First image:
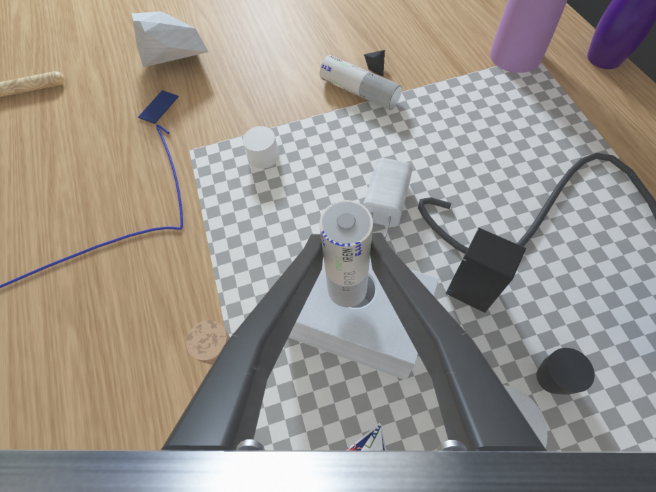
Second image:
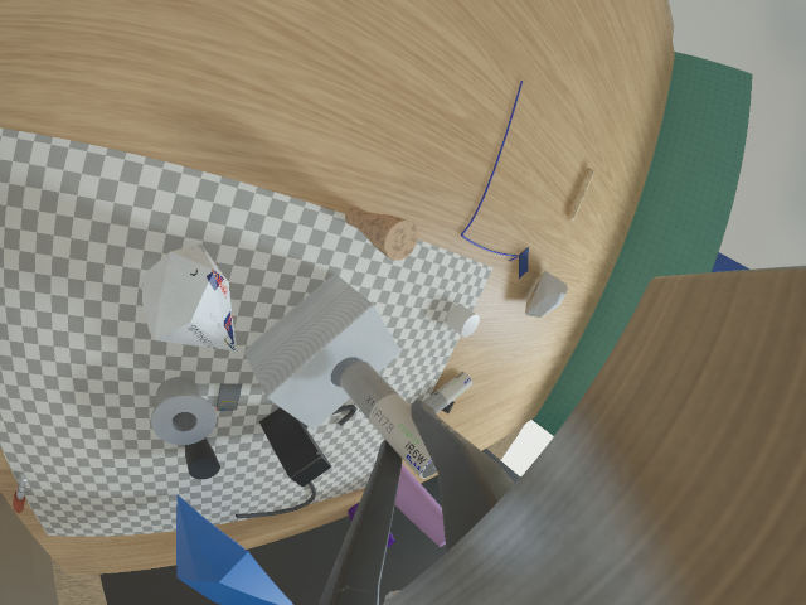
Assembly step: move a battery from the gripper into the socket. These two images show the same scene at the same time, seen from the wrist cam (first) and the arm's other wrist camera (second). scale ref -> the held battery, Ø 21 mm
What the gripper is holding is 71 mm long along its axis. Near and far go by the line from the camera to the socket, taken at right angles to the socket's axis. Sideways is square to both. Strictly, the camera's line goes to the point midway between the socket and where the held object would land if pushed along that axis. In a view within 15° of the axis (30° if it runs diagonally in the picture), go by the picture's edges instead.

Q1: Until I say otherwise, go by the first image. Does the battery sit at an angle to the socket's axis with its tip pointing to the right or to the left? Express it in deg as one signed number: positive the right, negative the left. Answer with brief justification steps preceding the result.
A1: Tip at (347, 288)
50 mm back along its center line: (346, 245)
If it were straight, that would be at (345, 245)
The difference has a component of 1.3 px to the right
At about 2.32 px/mm, that's 1.3 / 2.32 = 0.6 mm
Its rear end leans asin(0.6 / 50) = 1° that way, so its tip points to the left
Final answer: -1
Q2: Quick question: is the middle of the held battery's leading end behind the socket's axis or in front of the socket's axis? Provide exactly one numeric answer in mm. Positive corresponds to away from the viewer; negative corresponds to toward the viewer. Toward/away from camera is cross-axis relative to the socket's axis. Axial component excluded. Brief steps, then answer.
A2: The first image: tip at (347, 288), socket at (355, 288)
The second image: tip at (355, 375), socket at (347, 373)
Let g be the gap along the axis, d the offset away from the first image's camera, and s the offset to the right in the first image
s ≈ -4.5 mm
In the first image it looks -0.3 mm out along the axis: 0.37 g + 0.93 d + 0.02 s = -0.3
In the second image it looks 4.2 mm out along the axis: 0.78 g + 0.59 d + 0.23 s = 4.2
Solving: g = 9.8 mm, d = -4.1 mm
Final answer: -4.1
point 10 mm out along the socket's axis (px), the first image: (355, 281)
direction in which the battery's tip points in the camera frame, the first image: [0.05, 0.46, 0.89]
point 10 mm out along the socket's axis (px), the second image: (356, 383)
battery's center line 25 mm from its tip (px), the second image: (380, 403)
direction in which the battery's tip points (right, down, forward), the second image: [-0.62, -0.45, 0.64]
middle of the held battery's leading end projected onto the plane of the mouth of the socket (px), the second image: (346, 365)
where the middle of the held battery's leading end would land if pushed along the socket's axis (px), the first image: (347, 295)
